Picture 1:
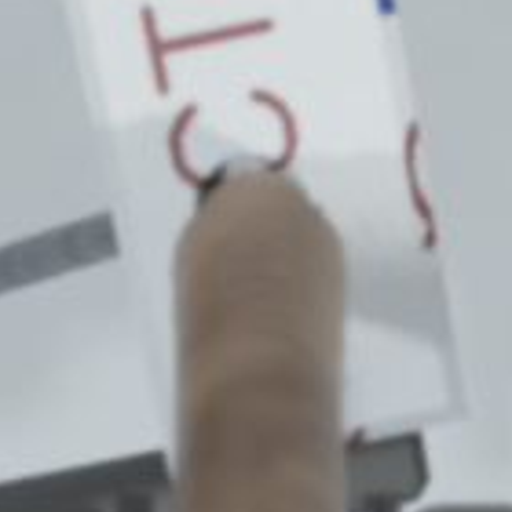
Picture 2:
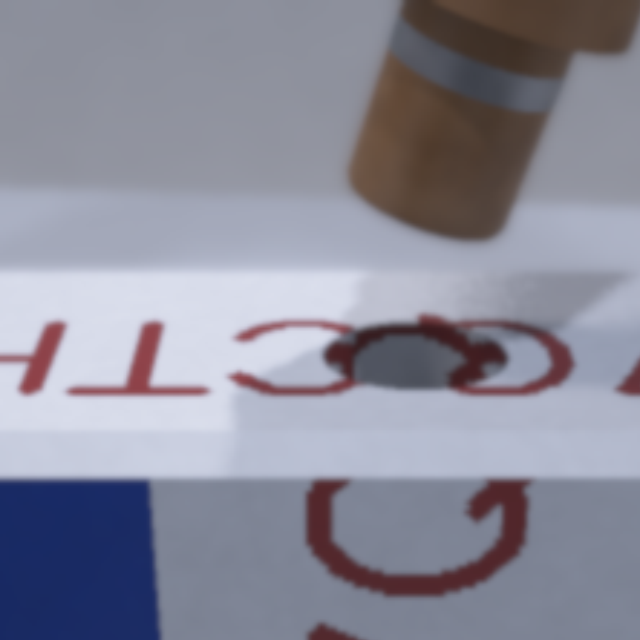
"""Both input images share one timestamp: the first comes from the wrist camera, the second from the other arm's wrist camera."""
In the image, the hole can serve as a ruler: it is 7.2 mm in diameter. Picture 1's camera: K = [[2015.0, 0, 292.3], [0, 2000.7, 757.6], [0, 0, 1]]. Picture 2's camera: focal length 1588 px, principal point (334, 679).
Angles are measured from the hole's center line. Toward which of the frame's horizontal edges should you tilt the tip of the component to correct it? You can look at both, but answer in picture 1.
Toward the bottom edge
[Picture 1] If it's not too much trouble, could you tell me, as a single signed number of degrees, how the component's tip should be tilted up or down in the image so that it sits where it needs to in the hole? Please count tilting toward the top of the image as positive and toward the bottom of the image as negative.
-18°
